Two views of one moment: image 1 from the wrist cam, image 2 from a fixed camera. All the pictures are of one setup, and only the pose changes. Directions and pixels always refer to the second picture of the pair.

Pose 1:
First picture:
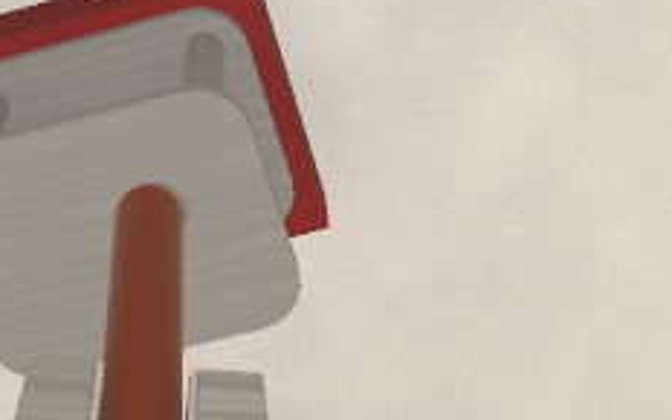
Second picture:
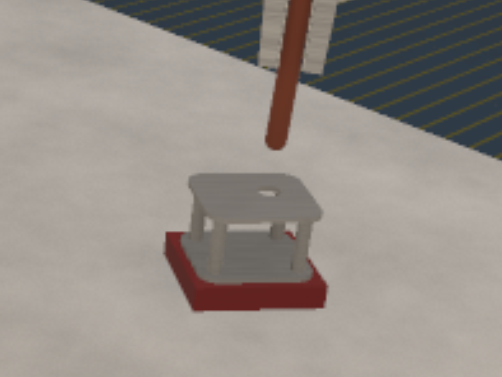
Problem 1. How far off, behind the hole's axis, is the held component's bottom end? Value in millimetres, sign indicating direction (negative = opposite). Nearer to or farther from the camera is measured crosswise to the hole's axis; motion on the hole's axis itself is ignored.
8.5

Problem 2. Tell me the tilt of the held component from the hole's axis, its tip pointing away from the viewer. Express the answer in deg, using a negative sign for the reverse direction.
3
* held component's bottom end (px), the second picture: (274, 149)
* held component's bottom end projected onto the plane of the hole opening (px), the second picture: (269, 180)

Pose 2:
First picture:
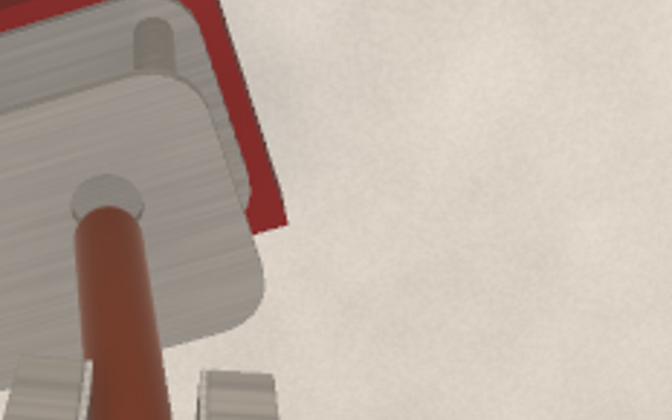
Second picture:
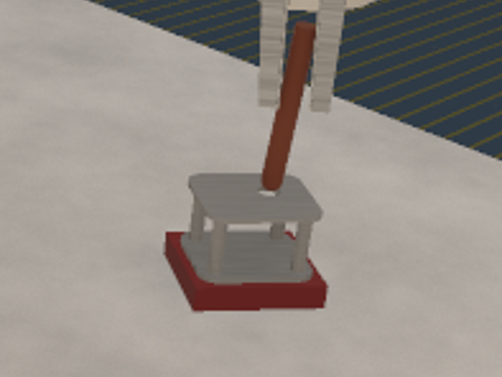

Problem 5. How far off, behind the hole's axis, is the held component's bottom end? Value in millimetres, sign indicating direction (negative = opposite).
-1.6

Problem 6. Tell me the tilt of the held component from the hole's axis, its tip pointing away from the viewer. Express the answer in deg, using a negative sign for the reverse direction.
-1
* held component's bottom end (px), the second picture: (269, 190)
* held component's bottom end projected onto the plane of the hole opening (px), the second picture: (269, 193)

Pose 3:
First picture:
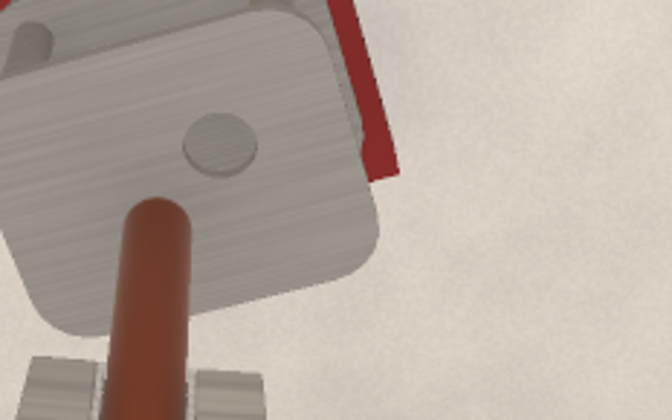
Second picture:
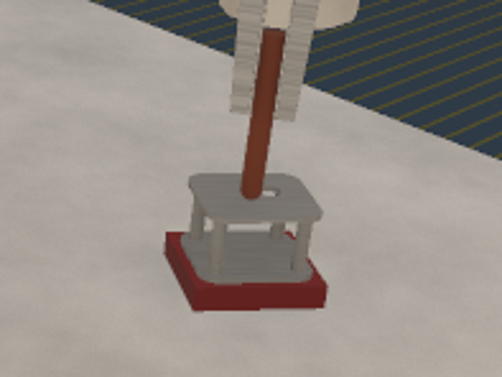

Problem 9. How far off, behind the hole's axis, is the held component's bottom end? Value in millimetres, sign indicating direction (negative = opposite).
-9.0

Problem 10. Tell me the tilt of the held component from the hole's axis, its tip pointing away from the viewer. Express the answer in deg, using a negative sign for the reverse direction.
0

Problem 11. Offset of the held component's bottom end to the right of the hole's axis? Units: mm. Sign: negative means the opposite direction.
-6.1
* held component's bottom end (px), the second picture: (249, 199)
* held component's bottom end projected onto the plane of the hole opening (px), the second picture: (249, 199)

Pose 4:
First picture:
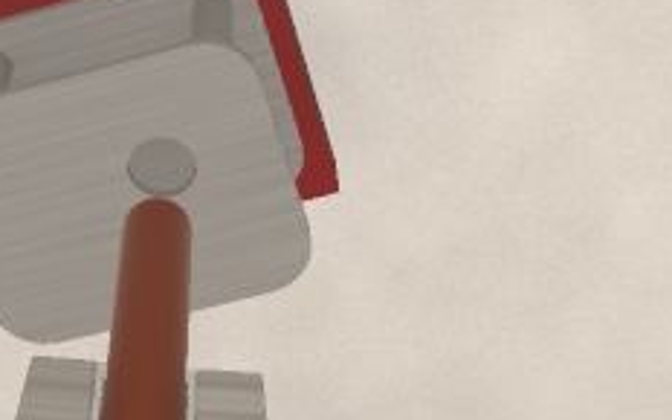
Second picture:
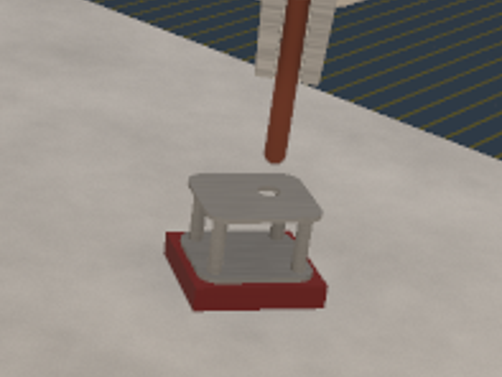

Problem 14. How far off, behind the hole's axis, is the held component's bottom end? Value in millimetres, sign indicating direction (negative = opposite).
0.0

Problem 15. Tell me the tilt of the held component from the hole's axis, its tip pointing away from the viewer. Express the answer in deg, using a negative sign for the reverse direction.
0

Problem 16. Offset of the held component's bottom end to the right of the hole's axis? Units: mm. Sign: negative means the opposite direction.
0.0
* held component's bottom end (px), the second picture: (273, 163)
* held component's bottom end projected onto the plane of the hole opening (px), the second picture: (269, 191)

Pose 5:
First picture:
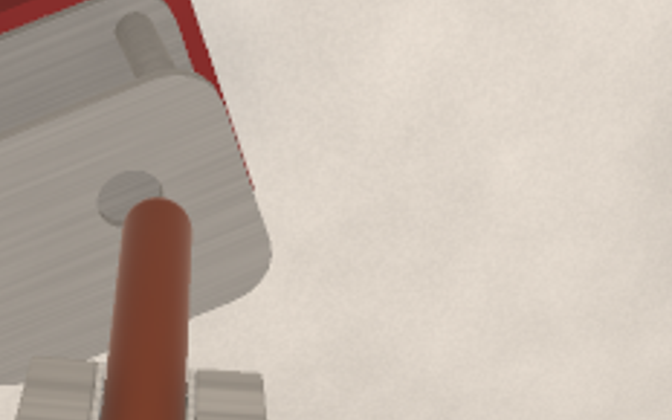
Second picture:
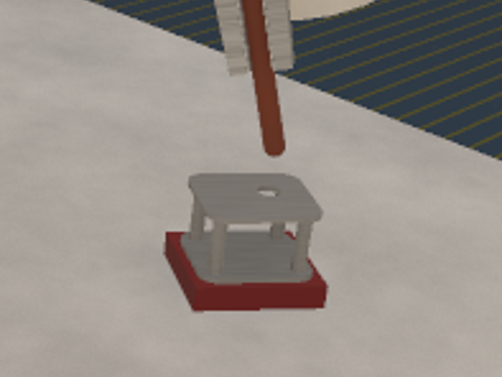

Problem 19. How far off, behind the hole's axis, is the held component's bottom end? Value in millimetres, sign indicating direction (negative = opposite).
5.0

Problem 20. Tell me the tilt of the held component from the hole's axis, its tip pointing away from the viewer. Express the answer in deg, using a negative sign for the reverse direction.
-1

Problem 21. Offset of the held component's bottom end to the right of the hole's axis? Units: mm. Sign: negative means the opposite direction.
0.4
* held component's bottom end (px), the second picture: (275, 156)
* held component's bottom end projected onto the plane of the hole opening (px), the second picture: (271, 185)

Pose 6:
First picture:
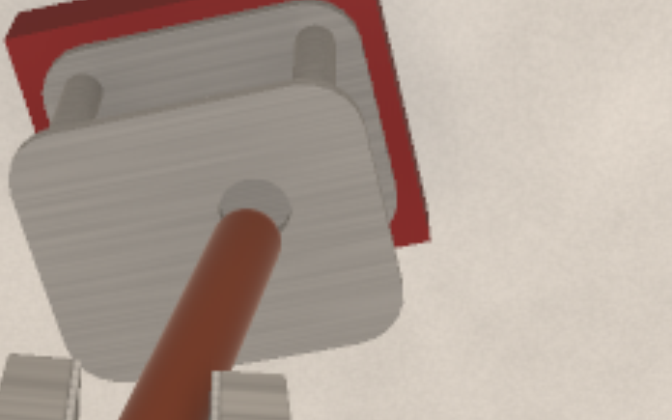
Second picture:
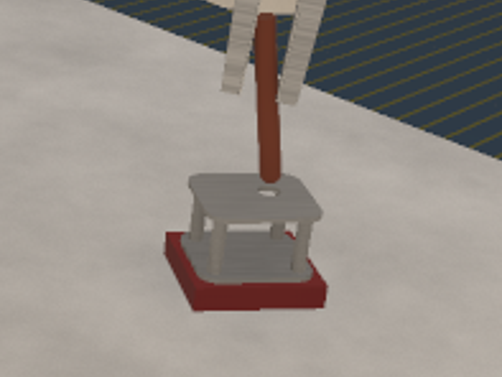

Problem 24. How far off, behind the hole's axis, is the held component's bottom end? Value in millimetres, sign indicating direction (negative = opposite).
-0.1

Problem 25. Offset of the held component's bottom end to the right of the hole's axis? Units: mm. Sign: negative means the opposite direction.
0.1
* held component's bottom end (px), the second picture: (270, 182)
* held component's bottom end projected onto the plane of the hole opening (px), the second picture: (269, 191)
